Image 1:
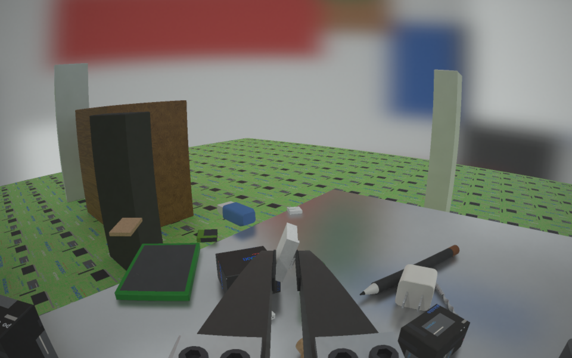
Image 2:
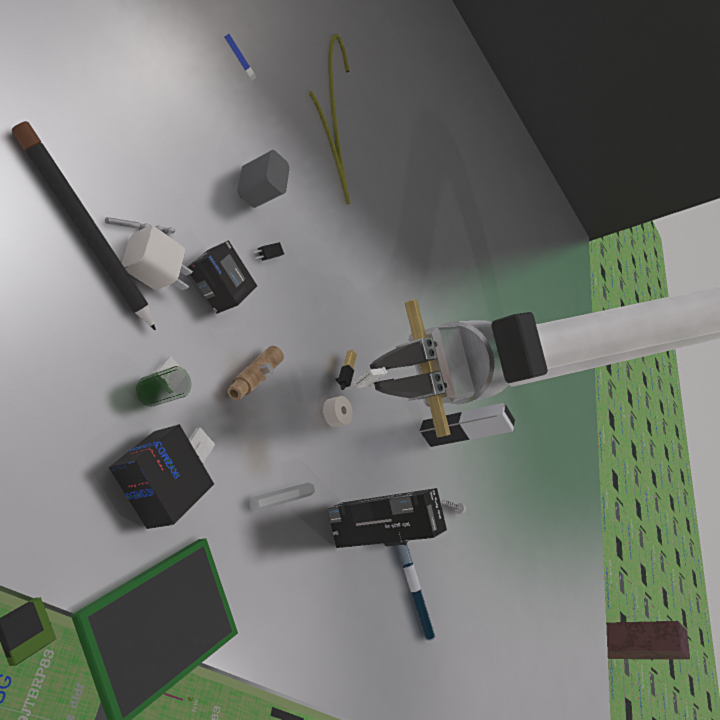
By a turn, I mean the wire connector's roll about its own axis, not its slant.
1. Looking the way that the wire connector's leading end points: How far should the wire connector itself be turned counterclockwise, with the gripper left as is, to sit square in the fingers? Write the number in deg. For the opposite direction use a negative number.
+20
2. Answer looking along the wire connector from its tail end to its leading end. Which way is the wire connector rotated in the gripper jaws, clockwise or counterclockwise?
Clockwise
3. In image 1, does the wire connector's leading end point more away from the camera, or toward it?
Away
